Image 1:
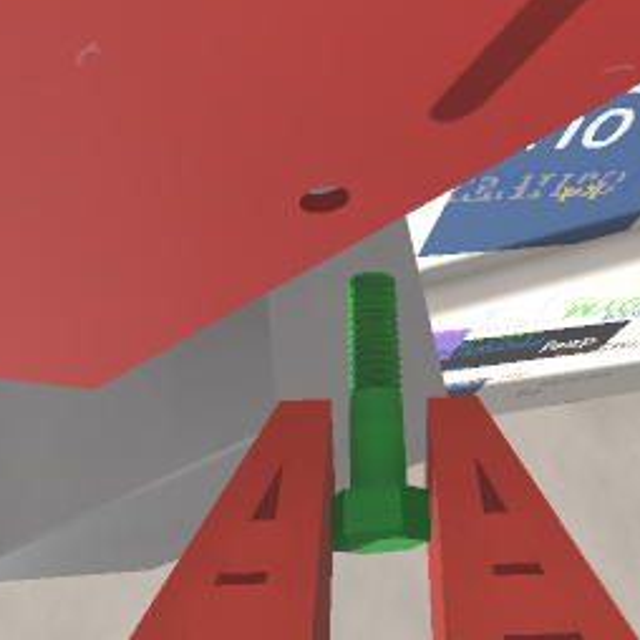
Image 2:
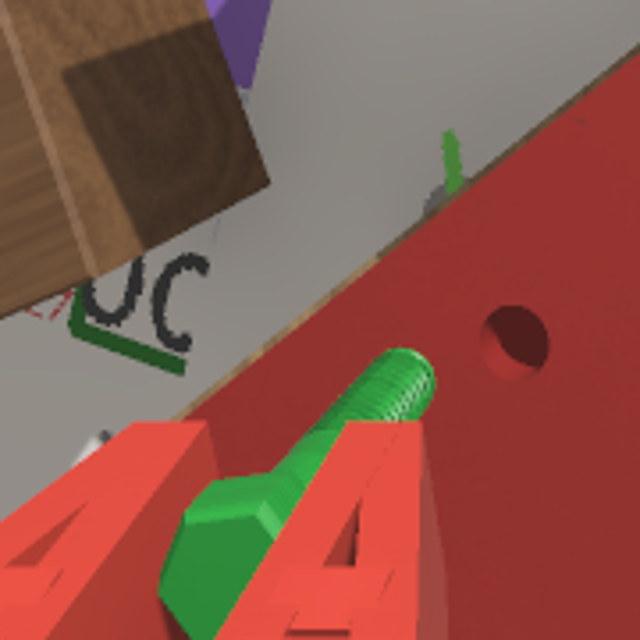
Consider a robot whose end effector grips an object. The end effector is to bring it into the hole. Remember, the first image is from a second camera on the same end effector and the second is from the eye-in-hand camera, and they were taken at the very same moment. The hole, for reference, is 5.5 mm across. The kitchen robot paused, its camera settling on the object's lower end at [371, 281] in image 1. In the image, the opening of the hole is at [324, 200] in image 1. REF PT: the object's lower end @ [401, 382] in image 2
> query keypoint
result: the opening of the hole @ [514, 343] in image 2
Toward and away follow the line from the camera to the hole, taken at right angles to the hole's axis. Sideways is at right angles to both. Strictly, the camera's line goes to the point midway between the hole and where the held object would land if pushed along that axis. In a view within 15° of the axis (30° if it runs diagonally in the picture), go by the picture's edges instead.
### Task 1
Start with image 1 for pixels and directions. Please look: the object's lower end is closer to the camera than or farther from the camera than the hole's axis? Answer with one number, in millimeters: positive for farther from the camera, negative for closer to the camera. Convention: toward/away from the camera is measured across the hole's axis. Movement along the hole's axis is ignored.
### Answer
+1.3
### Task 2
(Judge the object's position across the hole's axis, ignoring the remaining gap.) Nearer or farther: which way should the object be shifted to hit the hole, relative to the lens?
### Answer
Nearer
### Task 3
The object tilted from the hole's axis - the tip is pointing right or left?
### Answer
right
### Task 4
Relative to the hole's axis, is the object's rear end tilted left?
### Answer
yes
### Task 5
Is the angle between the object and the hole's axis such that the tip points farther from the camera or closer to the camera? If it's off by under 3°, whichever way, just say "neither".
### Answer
neither
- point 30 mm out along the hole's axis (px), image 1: [373, 528]
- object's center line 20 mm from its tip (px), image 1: [379, 516]
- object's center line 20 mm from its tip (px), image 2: [248, 560]
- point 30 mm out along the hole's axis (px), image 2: [248, 588]
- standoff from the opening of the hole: 9.4 mm
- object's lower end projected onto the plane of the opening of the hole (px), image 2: [471, 323]
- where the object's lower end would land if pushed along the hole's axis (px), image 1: [356, 200]
